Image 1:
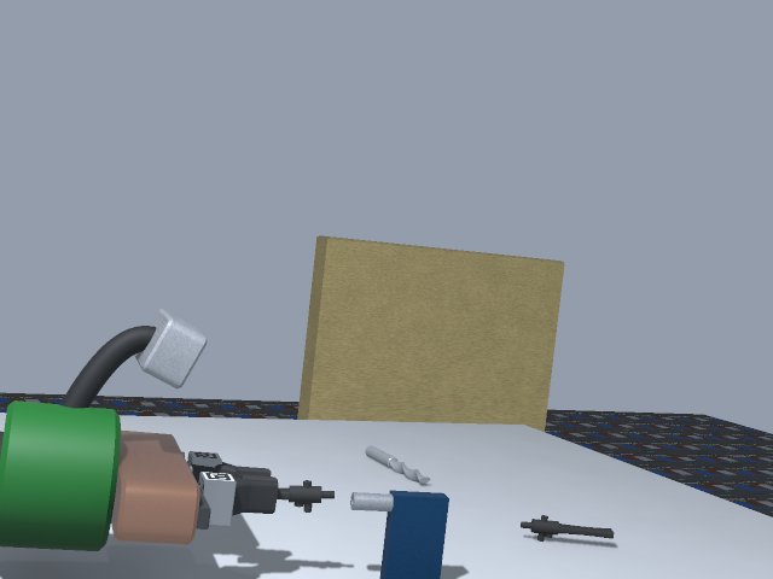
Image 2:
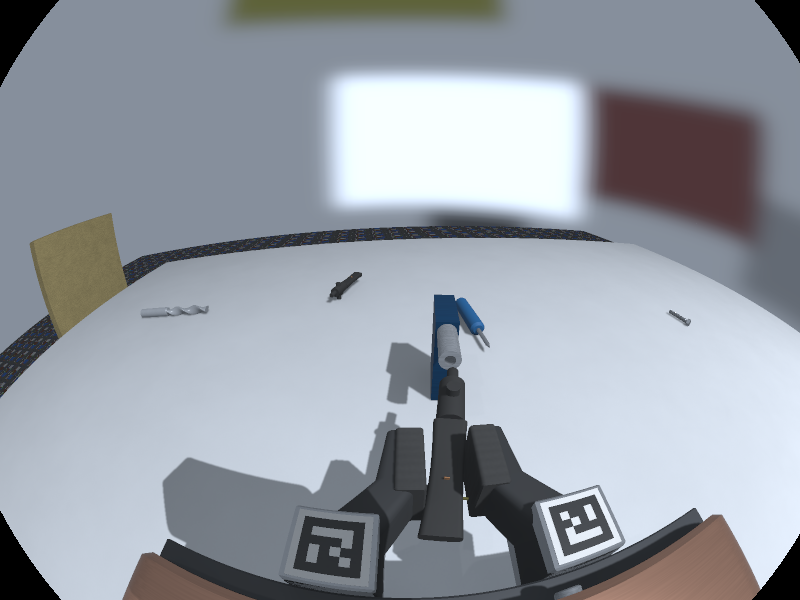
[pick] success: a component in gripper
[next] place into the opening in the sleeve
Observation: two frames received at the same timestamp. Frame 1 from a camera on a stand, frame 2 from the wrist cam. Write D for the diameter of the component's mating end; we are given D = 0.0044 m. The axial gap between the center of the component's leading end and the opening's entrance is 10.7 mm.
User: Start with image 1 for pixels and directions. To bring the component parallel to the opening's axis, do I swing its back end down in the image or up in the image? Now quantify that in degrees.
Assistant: Up, 1°

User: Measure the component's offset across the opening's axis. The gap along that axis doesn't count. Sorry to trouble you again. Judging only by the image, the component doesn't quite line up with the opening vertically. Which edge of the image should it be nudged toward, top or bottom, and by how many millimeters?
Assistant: Bottom, 3 mm

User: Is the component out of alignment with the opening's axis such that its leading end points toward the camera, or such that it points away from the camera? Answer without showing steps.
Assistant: Toward

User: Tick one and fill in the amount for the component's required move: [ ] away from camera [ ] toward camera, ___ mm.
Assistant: Away from camera, 1 mm

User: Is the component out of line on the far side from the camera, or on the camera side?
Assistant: On the camera side, 1 mm.
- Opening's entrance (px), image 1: (352, 501)
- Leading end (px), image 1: (334, 495)
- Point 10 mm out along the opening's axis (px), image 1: (335, 500)
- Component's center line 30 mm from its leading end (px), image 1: (280, 493)
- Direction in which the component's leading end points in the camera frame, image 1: [0.99, 0.05, 0.14]
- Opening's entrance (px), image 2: (450, 360)
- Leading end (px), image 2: (452, 371)
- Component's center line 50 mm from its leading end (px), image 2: (444, 494)
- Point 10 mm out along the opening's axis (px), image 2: (451, 375)
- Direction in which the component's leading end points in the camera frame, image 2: [0.15, -0.45, 0.88]
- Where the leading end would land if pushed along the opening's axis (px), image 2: (450, 354)
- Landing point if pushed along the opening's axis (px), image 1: (353, 496)
